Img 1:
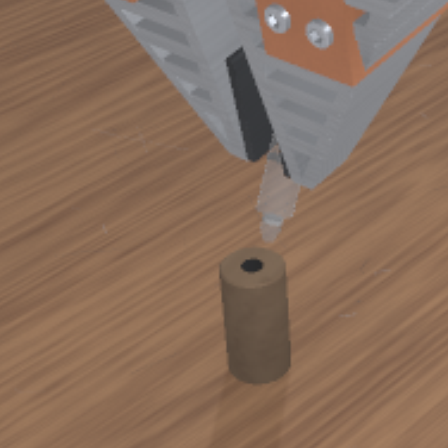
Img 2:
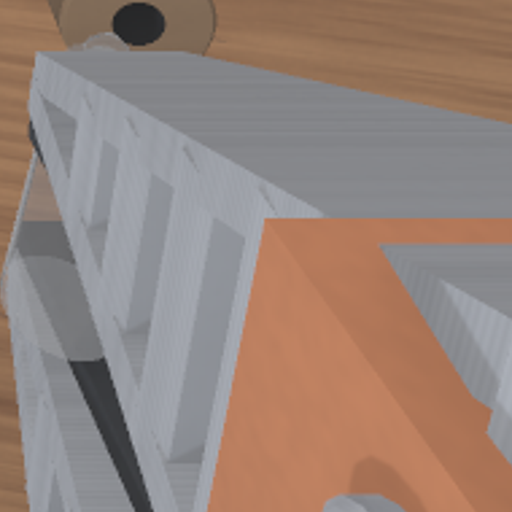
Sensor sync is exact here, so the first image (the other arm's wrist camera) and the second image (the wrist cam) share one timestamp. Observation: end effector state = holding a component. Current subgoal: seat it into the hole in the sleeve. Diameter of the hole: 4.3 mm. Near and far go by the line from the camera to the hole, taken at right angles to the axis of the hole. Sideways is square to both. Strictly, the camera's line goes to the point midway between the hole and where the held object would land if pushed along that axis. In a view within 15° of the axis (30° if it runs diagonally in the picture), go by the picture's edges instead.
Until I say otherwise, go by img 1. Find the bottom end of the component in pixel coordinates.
(267, 240)
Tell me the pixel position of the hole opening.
(252, 265)
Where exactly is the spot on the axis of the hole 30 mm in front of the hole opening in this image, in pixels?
(241, 127)
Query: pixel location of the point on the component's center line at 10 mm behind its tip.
(279, 190)
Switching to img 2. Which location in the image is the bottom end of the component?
(110, 42)
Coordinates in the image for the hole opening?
(138, 24)
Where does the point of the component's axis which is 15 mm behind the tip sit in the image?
(88, 157)
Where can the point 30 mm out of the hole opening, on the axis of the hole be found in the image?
(297, 339)
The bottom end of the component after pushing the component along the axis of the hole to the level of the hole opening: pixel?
(96, 10)
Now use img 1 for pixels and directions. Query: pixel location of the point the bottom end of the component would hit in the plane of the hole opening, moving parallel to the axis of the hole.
(269, 258)
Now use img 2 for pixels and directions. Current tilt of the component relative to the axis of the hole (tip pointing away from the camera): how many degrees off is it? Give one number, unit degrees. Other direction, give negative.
12
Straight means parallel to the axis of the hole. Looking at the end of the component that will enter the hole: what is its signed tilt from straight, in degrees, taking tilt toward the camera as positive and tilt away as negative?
-12°
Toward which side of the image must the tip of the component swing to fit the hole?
Left
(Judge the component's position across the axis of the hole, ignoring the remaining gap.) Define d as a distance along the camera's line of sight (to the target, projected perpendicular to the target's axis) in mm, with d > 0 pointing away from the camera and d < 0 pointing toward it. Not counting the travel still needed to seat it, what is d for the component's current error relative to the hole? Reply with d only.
-2.5
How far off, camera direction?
2.5 mm too close to the camera.
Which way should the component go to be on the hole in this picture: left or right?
right
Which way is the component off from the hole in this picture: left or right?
left
